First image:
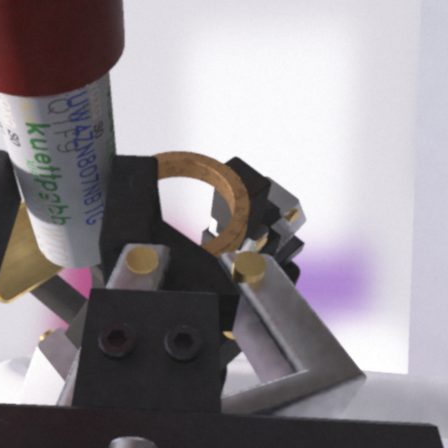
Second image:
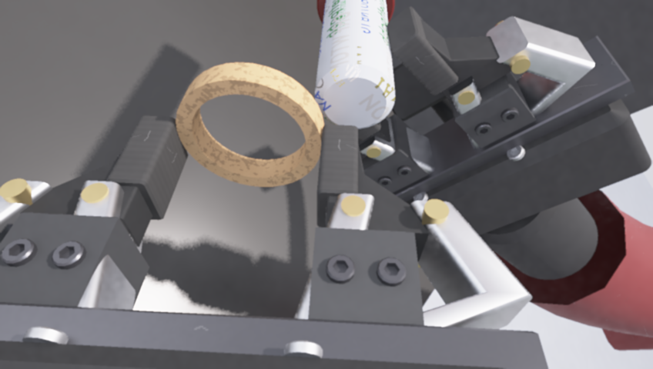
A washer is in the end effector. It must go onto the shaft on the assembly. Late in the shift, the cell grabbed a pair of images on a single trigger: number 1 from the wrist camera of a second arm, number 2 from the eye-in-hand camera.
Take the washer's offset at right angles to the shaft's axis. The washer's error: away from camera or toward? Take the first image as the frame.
Away from the camera.

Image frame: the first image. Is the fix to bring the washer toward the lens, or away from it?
Toward the lens, 9.2 mm.

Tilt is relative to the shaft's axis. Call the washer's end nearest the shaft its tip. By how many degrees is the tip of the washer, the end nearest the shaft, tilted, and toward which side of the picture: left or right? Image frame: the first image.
2° to the left

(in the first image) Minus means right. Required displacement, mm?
22.4 mm

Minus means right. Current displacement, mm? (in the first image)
-22.4 mm

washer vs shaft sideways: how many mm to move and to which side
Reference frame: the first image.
22.4 mm, left
